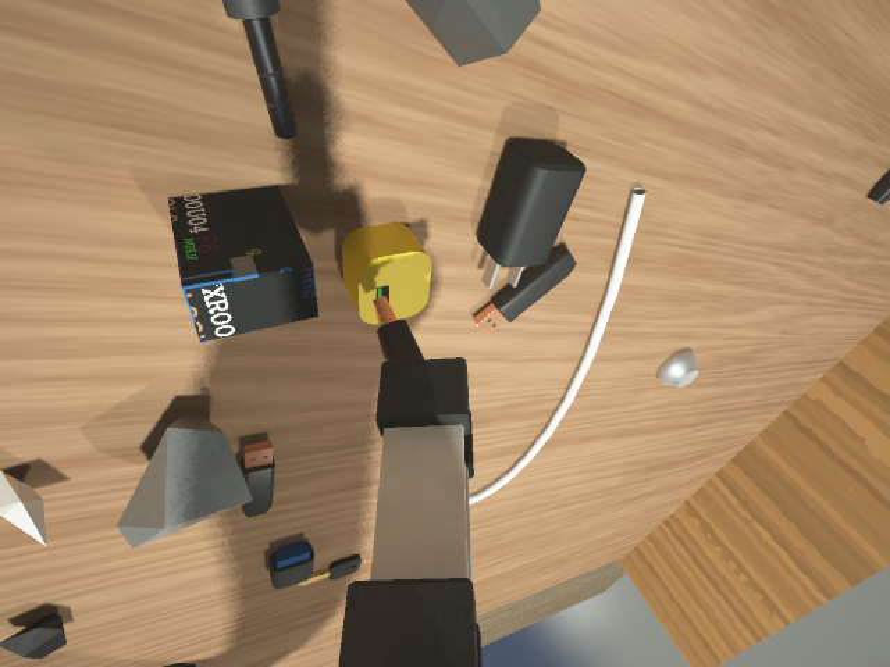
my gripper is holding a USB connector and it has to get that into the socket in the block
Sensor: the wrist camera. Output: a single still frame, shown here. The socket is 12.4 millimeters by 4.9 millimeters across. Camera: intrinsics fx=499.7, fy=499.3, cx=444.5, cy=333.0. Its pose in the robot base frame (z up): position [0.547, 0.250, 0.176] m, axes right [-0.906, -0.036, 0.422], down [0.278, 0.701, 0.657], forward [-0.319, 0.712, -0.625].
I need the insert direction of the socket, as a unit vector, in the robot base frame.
[0.00, 0.00, -1.00]
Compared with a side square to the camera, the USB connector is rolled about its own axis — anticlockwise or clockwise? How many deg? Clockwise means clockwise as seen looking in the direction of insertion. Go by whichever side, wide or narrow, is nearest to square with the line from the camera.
Clockwise, 7°
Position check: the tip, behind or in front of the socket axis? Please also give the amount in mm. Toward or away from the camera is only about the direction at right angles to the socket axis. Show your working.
Tip at (381, 309), socket at (382, 299)
Gap along the axis ≈ 10.4 mm
Pushed straight in, it lands at (371, 290)
Its miss has a component of 13.6 px toward the viewer
Scale that way ≈ 2.07 px/mm
Offset = 13.6 / 2.07 = 6.6 mm
So: In front, 6.6 mm
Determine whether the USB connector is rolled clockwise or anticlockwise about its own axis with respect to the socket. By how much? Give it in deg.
Anticlockwise, 12°
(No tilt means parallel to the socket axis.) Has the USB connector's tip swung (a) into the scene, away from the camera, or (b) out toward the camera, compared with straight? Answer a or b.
b
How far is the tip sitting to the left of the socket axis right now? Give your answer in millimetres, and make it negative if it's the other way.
+1.9
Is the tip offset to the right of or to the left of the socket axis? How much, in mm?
Left, 1.9 mm
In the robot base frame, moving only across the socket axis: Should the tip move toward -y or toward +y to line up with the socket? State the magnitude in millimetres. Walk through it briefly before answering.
Move to the right ≈ 1.9 mm, along [-0.95, -0.31, 0.00]
Move away from the viewer ≈ 6.5 mm, along [-0.31, 0.95, 0.00]
y: 1.9 × -0.31 + 6.5 × 0.95 = 5.6 mm
So: +y, 5.6 mm
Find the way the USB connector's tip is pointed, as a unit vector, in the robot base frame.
[-0.04, -0.08, -1.00]
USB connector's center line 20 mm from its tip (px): (401, 353)
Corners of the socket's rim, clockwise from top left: (376, 287), (389, 284), (388, 311), (376, 314)
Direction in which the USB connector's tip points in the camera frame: [-0.38, -0.72, 0.58]
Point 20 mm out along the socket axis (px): (403, 336)
